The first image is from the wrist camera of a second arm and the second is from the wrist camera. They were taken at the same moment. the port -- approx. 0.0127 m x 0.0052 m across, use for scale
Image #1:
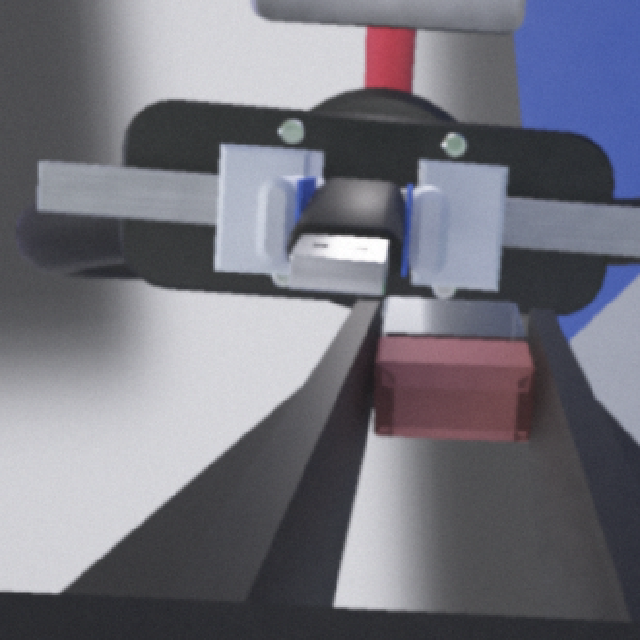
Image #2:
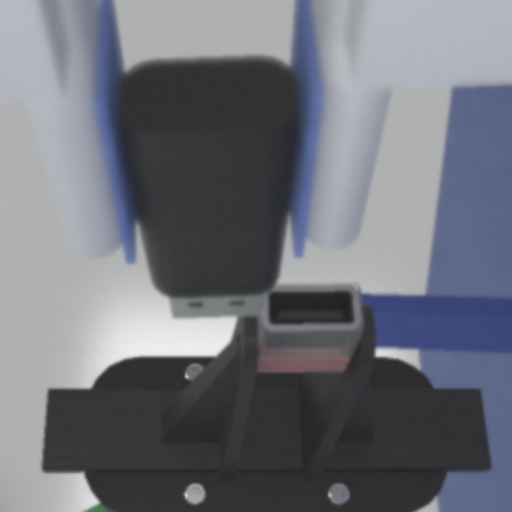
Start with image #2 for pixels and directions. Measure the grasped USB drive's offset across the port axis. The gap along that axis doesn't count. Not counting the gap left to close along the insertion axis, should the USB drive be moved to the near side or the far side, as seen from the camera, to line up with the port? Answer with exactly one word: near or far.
far
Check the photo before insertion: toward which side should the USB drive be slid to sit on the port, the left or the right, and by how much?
The right, 13.4 mm
